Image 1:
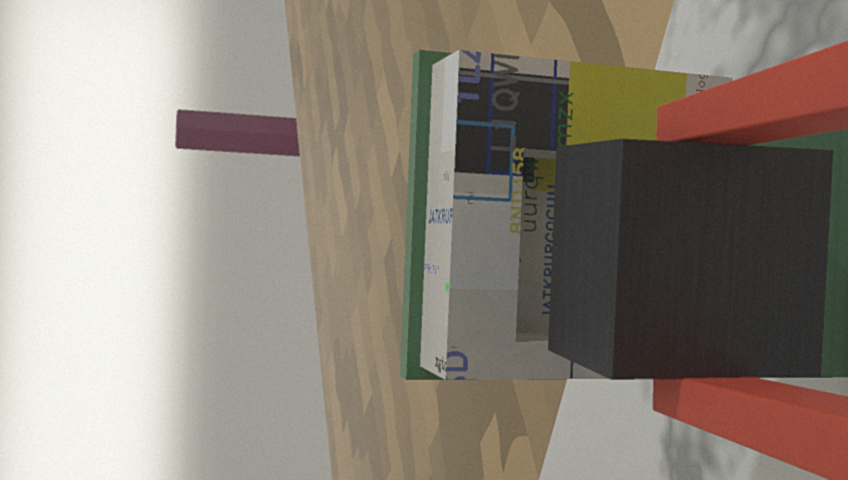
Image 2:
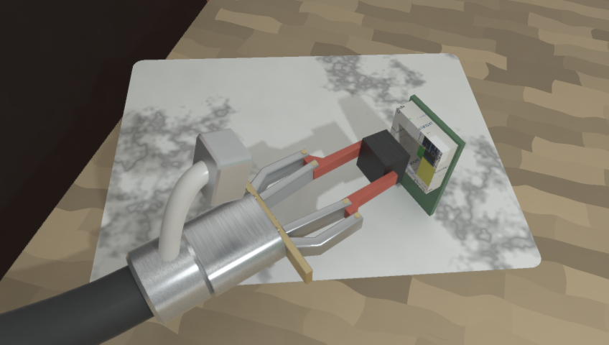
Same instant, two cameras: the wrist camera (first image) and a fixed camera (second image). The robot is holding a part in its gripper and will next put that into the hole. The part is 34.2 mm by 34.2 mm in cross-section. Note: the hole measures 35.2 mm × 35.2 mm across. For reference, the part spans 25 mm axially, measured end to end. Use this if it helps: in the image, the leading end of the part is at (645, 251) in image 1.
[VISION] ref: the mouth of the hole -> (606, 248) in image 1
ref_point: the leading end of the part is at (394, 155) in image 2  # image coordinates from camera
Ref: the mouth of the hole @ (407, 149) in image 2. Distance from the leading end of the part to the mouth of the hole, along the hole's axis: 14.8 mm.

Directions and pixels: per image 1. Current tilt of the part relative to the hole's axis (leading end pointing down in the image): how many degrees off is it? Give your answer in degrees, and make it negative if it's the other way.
-2.2

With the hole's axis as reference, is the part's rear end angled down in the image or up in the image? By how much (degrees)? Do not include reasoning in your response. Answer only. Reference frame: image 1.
down, 2.2 degrees

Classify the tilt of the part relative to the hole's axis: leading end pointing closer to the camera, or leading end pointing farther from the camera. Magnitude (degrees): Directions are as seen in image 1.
farther, 2.8 degrees

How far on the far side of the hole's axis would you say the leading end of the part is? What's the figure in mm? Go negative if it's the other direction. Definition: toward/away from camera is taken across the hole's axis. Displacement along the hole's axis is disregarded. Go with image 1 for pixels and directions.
0
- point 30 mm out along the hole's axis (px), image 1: (696, 253)
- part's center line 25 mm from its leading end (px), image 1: (724, 262)
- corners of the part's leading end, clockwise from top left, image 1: (556, 146), (739, 156), (729, 349), (547, 350)
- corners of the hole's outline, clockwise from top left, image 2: (398, 122), (425, 149), (415, 175), (391, 149)
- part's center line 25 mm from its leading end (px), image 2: (370, 165)
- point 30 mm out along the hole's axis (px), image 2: (379, 162)
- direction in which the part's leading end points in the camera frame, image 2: [0.87, -0.34, 0.36]
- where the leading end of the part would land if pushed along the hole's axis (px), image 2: (407, 149)
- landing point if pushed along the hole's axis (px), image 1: (605, 248)
